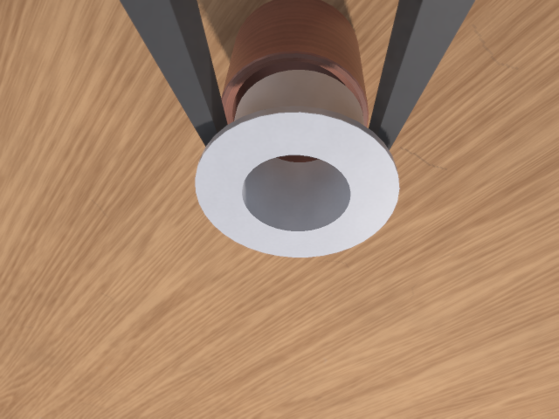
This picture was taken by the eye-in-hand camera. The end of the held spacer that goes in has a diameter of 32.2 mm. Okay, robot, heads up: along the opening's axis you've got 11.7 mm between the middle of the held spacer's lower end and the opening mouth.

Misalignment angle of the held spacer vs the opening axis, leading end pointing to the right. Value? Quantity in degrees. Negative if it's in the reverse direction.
0

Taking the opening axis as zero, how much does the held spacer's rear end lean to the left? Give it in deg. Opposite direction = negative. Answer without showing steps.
0

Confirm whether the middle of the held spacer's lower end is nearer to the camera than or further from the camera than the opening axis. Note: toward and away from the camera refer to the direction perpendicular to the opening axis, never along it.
Nearer

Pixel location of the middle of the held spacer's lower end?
x=298, y=127

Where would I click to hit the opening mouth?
x=293, y=122

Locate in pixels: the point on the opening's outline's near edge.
x=295, y=65

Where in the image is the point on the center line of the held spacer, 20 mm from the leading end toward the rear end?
x=296, y=182

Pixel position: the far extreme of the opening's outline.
x=291, y=169

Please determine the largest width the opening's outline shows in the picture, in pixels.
124 px

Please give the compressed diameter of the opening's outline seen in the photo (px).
103 px

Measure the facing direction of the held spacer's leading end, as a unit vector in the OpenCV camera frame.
[0.05, -0.73, 0.68]

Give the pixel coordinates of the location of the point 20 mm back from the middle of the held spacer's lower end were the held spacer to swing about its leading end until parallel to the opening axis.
x=297, y=181

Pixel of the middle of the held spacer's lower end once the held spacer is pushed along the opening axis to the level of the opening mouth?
x=299, y=101
